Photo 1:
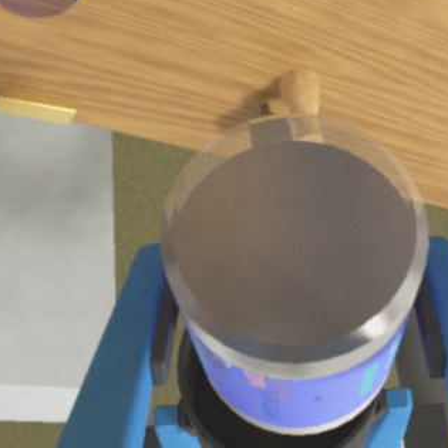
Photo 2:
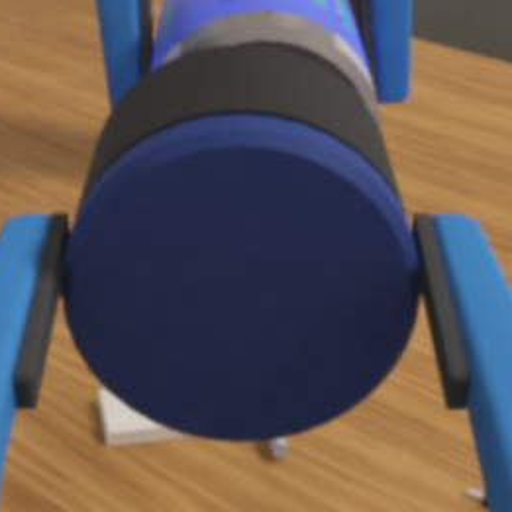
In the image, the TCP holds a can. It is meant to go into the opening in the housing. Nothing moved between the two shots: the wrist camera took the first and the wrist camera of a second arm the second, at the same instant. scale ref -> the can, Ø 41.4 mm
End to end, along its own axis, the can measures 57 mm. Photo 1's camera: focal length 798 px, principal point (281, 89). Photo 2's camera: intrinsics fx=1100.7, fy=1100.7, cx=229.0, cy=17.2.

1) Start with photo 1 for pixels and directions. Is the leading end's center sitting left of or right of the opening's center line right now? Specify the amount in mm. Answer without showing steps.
3.9 mm right
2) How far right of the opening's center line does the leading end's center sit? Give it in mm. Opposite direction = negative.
3.9
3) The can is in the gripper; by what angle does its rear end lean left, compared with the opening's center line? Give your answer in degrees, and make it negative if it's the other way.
1
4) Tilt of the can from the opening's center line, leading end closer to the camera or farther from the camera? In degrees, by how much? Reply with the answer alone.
3° farther
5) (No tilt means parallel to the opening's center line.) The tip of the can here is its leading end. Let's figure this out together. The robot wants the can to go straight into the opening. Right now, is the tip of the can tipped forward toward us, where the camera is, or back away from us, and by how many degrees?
Back away from us, 3 degrees.
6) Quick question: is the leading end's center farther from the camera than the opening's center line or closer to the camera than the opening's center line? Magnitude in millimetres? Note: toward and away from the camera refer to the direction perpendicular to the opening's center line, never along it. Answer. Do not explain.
0.3 mm farther
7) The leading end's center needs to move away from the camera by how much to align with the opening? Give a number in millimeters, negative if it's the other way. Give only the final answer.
-0.3
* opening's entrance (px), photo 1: (280, 359)
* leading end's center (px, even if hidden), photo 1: (296, 331)
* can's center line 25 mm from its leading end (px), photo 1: (295, 292)
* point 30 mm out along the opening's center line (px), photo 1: (277, 309)
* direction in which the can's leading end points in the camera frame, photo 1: [0.02, 0.55, 0.84]
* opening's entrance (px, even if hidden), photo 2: (240, 184)
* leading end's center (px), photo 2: (262, 140)
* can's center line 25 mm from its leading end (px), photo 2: (258, 78)
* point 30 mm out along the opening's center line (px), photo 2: (240, 108)
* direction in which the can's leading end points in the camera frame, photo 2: [0.01, 0.38, -0.93]
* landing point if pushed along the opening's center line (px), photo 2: (265, 184)
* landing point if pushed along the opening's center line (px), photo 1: (296, 357)
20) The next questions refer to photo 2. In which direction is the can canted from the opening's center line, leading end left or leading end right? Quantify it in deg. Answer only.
1° right
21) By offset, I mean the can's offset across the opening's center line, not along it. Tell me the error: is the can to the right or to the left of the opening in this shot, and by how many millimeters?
To the right, 3.9 millimeters
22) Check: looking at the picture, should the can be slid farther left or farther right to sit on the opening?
Farther left
